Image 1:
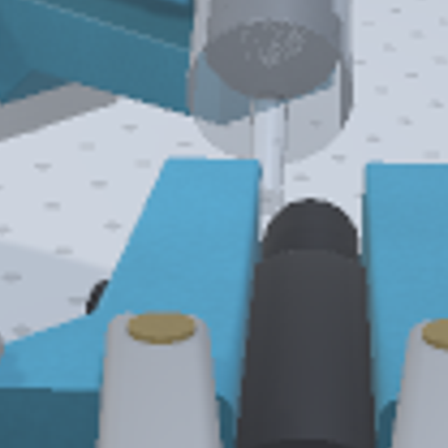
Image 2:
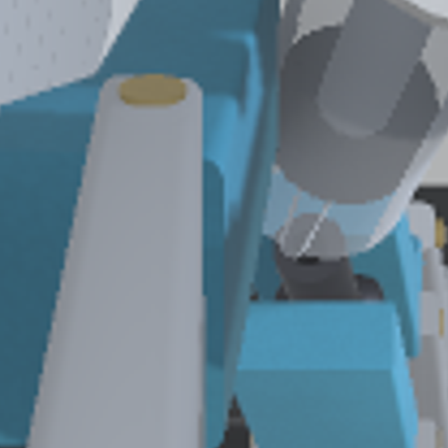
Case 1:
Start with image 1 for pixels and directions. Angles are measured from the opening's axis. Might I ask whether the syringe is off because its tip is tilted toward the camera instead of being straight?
No
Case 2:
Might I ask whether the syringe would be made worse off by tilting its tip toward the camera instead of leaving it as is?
No
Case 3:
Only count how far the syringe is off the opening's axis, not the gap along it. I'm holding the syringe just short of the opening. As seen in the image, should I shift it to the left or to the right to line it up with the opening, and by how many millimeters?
To the right, 4.8 mm
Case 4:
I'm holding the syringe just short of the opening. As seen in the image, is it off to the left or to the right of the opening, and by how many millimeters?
To the left, 4.8 mm
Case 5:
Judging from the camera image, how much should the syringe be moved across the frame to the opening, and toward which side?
4.8 mm toward the right
